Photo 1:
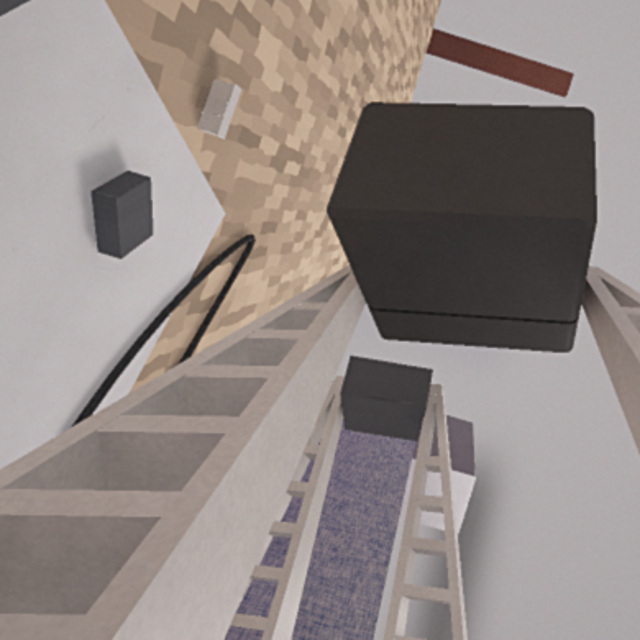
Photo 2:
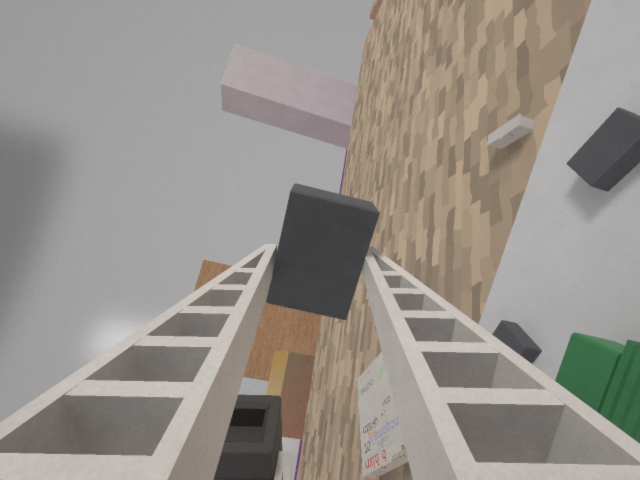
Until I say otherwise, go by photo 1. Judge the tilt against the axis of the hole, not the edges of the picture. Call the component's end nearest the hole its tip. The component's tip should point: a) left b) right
a

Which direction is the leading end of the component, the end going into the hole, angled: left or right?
right

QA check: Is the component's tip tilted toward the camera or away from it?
The tip is tilted 5° toward the camera.

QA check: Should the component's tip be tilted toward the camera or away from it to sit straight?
The tip should be tilted 5° away from the camera.

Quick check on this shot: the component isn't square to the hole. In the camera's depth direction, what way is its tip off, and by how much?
Toward the camera, 5°

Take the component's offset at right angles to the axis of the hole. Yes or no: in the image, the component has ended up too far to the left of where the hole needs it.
Yes

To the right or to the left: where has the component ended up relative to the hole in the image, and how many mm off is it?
To the left, 32.1 mm

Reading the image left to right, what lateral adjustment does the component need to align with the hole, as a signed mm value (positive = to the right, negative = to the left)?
+32.1 mm

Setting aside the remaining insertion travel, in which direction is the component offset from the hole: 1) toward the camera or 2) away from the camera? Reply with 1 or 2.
2
